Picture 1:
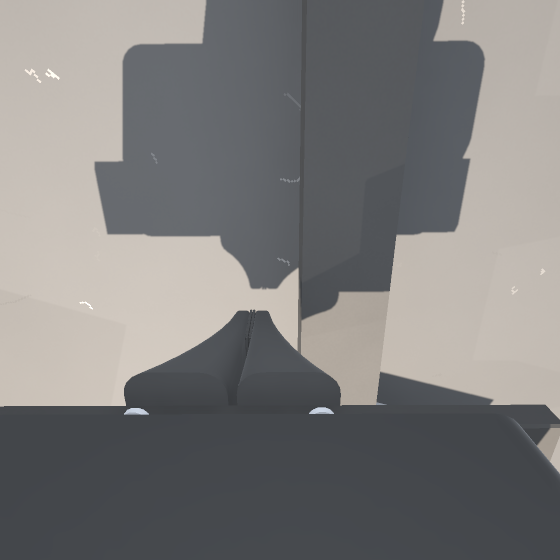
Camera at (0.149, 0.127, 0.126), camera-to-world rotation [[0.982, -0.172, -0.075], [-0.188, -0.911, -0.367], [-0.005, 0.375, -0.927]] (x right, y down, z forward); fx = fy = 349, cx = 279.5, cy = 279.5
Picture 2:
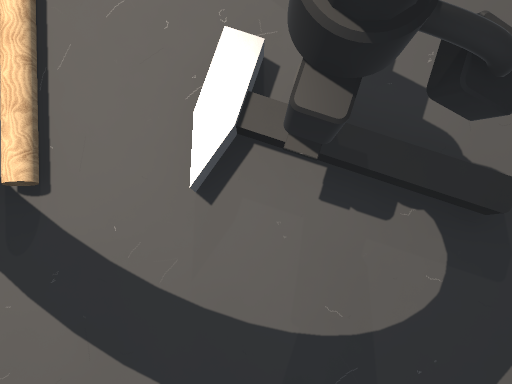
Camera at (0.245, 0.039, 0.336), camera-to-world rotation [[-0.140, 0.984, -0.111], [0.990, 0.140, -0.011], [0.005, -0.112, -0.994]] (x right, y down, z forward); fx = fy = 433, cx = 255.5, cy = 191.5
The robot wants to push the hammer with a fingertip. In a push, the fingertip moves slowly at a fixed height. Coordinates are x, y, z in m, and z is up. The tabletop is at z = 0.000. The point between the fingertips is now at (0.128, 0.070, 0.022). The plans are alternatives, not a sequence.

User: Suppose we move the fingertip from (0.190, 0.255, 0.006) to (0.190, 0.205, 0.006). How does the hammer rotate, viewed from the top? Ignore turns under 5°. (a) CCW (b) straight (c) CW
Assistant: b

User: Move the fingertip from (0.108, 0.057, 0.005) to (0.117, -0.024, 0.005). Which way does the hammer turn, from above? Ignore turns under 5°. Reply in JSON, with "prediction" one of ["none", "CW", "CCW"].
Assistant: {"prediction": "CCW"}

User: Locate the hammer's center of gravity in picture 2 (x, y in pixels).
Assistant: (239, 105)

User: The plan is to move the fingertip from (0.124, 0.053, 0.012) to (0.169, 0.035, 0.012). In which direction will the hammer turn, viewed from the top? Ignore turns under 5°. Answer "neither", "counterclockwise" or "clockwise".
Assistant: clockwise

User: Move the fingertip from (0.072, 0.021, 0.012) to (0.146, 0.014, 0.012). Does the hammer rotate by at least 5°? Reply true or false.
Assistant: false

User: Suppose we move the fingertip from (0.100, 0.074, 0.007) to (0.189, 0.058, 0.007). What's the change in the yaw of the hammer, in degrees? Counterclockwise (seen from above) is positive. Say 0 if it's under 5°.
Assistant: -42
